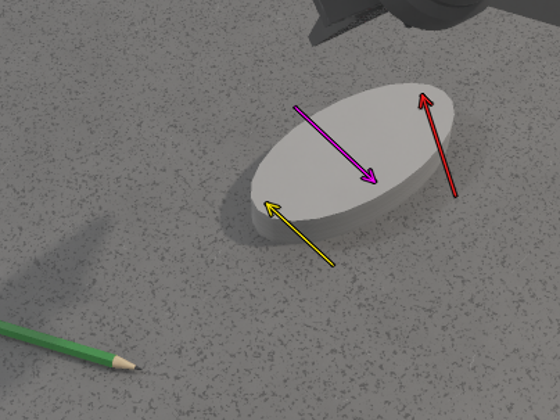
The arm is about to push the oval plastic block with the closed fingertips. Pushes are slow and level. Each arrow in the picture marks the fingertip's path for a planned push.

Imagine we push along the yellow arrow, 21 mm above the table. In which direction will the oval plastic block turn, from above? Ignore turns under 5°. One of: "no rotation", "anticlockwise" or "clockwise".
clockwise
